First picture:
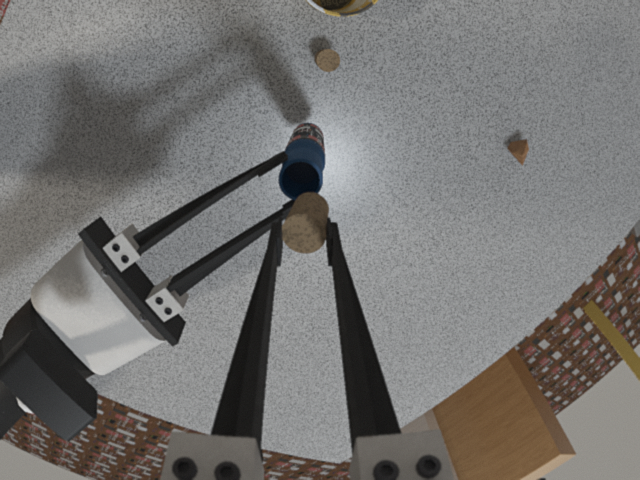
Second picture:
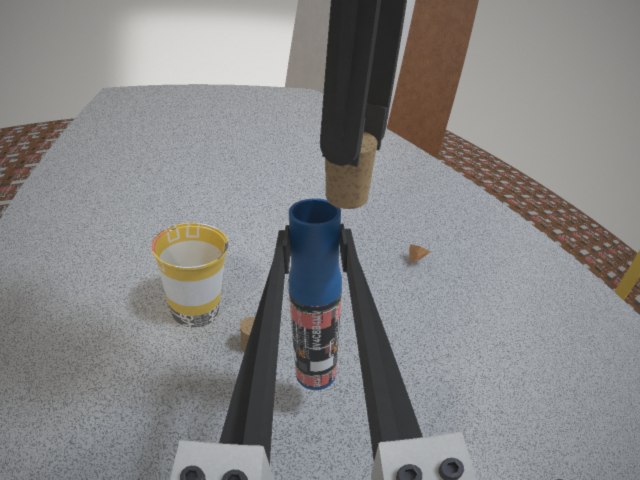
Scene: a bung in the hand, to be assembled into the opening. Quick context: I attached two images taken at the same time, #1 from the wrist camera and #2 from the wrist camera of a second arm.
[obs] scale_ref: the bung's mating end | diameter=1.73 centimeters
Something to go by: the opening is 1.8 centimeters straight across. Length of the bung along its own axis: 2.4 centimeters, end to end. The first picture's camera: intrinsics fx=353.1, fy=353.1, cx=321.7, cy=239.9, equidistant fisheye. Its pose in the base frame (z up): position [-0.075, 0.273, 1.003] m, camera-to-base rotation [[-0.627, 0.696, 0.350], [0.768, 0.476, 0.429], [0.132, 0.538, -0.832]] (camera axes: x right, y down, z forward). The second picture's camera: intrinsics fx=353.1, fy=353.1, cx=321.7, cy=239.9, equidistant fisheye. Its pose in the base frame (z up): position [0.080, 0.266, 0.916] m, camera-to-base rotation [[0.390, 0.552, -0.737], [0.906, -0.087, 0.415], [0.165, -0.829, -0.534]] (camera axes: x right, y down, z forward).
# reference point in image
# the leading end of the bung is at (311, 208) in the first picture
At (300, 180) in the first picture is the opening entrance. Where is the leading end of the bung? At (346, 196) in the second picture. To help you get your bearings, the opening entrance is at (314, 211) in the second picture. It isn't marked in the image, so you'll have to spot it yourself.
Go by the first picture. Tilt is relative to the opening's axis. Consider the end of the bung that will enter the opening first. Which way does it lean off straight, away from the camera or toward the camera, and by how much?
Toward the camera, 5°

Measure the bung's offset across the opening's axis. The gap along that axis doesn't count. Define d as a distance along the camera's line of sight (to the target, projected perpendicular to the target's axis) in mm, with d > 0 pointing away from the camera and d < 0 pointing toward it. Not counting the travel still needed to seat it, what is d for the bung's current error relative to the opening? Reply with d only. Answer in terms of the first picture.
11
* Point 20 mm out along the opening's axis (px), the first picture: (298, 194)
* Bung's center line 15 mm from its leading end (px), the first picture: (306, 223)
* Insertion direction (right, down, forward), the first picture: [-0.01, -0.44, 0.90]
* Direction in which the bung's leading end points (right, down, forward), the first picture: [0.10, -0.51, 0.86]
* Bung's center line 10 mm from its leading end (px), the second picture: (348, 174)
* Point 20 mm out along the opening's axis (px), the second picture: (314, 165)
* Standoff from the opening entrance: 8 mm
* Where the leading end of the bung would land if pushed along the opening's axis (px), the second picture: (346, 212)
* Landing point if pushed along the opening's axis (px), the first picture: (311, 202)

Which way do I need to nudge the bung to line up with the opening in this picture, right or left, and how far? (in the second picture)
Left, 12 mm

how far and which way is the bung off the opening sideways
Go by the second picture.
12 mm right
